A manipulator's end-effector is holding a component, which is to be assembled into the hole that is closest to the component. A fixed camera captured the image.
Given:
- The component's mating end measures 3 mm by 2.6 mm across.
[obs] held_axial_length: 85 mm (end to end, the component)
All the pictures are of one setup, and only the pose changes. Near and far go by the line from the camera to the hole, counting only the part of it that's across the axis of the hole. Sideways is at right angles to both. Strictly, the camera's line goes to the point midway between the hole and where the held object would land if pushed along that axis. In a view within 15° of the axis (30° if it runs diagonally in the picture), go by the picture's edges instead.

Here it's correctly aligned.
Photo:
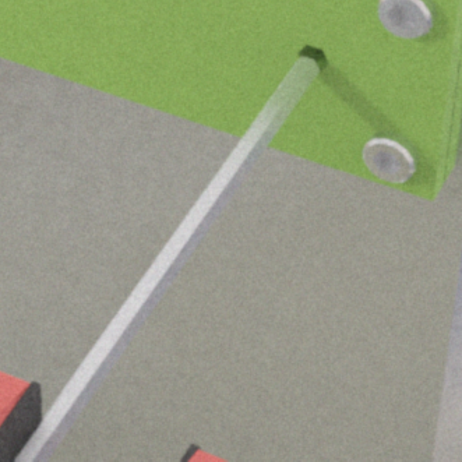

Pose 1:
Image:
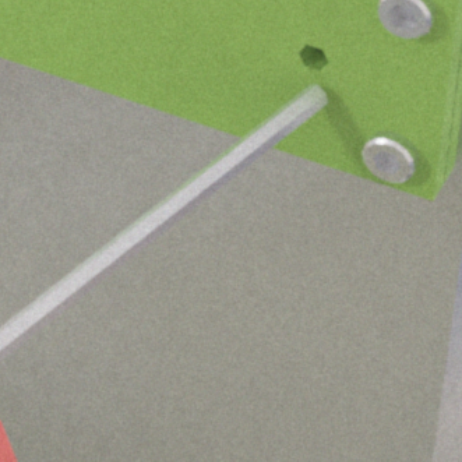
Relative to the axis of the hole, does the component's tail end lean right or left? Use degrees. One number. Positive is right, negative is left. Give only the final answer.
-15
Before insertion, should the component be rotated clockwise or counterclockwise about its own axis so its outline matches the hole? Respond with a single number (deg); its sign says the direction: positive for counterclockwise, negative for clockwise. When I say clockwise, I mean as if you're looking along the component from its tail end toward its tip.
22
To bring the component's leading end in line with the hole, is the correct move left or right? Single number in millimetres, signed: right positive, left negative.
-2.9
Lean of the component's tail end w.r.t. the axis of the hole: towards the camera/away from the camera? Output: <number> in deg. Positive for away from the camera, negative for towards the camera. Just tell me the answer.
17
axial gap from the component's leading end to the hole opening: 0.6 mm

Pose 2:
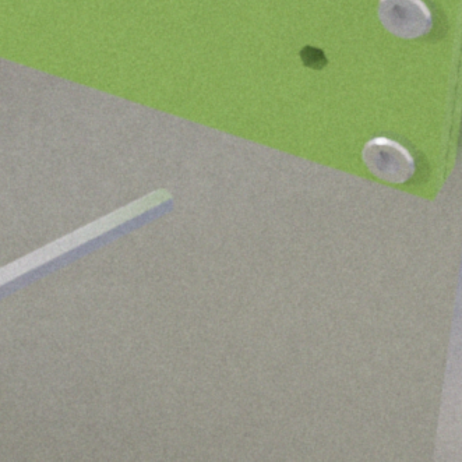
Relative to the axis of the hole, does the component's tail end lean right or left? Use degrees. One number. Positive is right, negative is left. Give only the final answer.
-16
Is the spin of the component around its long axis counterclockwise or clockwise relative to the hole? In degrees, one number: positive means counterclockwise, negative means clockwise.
-19
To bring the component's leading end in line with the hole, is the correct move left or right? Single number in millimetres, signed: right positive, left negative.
4.4
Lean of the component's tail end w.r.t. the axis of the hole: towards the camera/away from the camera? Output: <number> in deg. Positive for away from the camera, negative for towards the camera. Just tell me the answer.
-14
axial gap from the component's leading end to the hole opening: 30.1 mm

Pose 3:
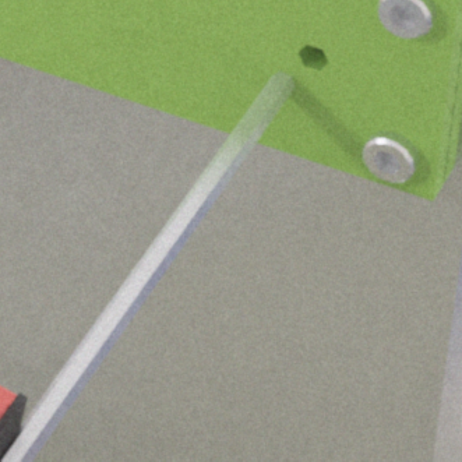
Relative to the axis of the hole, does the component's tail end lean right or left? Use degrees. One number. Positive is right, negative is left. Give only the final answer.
0
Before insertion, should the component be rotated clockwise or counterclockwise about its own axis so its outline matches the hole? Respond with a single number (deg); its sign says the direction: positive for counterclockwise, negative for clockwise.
11
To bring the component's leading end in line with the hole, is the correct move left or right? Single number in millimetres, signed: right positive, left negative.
1.3
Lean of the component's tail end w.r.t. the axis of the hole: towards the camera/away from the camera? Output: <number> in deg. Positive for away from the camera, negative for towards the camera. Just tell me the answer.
0
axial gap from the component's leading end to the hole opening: 0.1 mm

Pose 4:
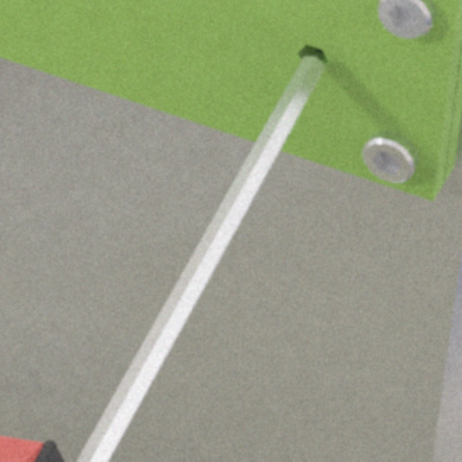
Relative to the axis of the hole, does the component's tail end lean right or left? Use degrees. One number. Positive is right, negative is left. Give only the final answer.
5
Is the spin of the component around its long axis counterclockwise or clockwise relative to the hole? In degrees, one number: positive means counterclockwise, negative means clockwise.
18
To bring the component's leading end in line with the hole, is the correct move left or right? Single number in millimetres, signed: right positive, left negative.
-0.4
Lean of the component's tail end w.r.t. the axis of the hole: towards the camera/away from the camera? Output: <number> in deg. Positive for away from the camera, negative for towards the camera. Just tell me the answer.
5
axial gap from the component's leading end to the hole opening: 2.0 mm

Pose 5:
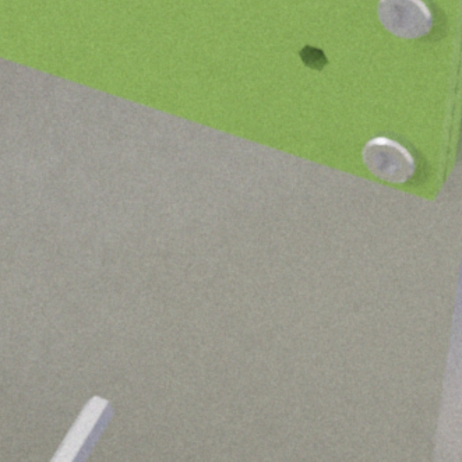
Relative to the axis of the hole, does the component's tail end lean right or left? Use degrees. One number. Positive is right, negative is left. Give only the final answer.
2
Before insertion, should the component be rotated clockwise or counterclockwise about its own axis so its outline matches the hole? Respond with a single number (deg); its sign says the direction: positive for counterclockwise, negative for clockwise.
3
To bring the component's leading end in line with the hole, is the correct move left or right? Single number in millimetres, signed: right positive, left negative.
-2.7
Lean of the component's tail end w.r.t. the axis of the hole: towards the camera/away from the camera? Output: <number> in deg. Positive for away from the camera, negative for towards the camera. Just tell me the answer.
-1
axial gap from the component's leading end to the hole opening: 59.9 mm

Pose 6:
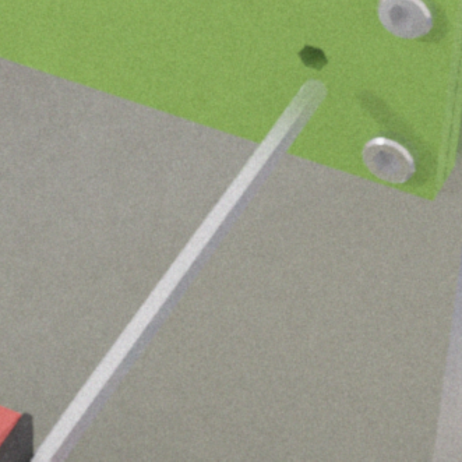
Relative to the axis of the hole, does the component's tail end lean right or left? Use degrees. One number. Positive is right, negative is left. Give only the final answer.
-1
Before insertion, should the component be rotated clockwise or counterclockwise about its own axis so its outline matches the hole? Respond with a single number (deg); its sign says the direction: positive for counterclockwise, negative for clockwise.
0
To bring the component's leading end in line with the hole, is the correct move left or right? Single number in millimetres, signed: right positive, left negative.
-2.3
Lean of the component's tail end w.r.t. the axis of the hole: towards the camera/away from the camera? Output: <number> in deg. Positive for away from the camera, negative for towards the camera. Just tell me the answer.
1
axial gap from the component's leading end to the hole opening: 4.7 mm

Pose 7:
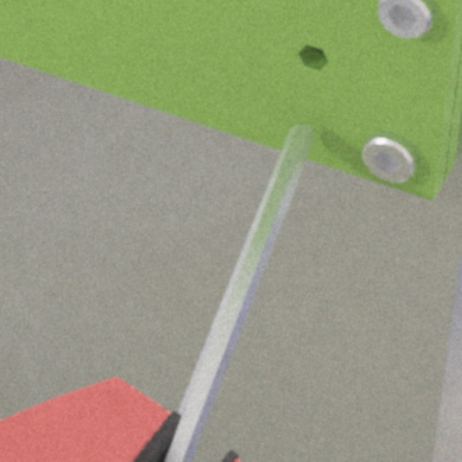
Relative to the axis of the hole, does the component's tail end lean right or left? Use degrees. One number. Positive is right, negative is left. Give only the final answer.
7
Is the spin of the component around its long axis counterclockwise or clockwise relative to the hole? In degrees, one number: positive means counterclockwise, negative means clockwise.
-4
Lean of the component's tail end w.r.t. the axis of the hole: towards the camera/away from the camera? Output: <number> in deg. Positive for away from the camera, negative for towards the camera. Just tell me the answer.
-14
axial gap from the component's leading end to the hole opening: 2.3 mm
